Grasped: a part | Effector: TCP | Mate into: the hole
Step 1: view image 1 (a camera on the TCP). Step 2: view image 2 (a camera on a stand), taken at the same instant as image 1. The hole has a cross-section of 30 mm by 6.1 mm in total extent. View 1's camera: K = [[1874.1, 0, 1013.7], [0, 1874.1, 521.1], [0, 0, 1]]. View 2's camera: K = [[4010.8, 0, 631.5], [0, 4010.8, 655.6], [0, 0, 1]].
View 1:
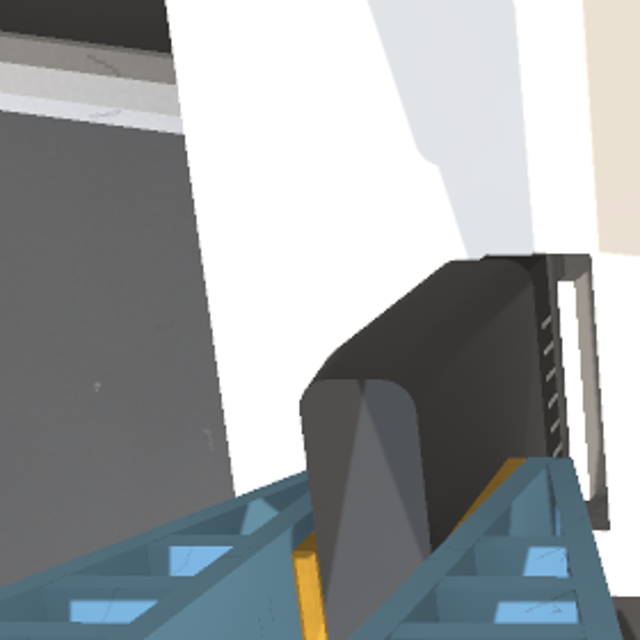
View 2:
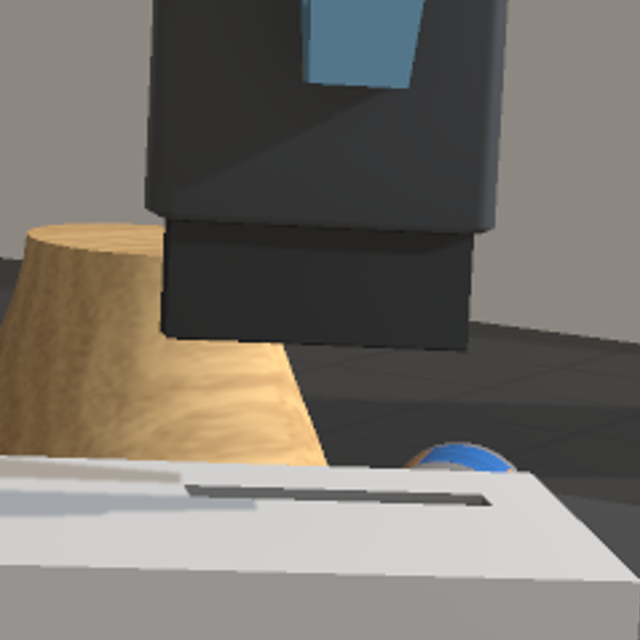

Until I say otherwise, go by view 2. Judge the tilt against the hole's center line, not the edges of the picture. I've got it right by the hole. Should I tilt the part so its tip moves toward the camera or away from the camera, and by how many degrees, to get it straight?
Tip away from the camera, 3°

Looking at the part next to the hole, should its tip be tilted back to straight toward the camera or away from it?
Its tip should be tilted back away from the camera.

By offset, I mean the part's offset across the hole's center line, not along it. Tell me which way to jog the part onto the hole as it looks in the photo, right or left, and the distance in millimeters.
Right, 3.3 millimeters
